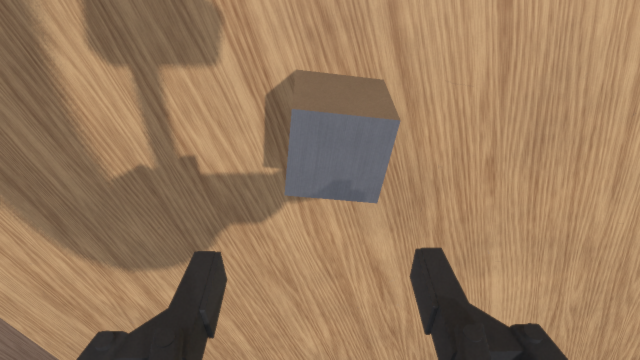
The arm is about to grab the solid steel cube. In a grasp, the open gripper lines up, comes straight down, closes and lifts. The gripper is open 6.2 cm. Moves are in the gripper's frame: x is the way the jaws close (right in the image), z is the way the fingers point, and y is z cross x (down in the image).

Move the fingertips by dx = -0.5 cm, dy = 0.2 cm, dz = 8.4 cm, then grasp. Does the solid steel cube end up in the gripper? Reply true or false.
false

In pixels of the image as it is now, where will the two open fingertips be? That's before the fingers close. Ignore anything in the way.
[246, 140] and [366, 138]
